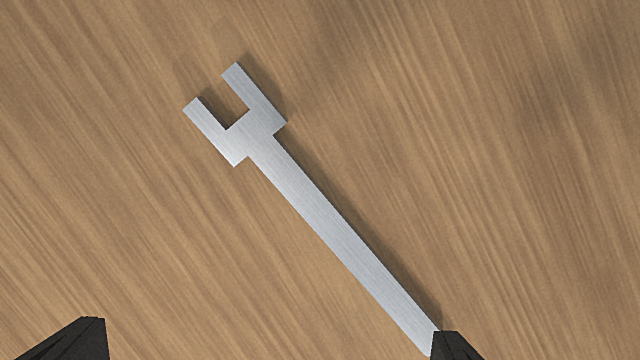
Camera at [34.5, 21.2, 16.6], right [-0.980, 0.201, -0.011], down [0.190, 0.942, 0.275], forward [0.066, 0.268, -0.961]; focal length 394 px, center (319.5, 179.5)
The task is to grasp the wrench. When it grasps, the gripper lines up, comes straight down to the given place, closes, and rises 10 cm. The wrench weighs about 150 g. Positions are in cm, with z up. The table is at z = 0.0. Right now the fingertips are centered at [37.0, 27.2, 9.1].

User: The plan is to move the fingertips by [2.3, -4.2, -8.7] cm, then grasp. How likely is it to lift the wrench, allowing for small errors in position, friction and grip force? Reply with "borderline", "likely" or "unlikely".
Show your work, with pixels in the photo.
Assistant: Open fingertips: [132, 131] and [307, 138]
Their height above the table: 0.4 cm
Way in: clear.
The fingers overlap it by 0.4 cm from their tips.
Width at the pads: 4.1 cm
Once gripped, the pads press on it head-on.
Weight: about 150 g
Center of mass: [324, 216], 4.8 cm horizontally from the middle of where it's gripped
The pads can hold that.
Answer: likely

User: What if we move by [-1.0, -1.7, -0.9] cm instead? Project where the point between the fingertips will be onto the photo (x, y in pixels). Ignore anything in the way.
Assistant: [298, 261]
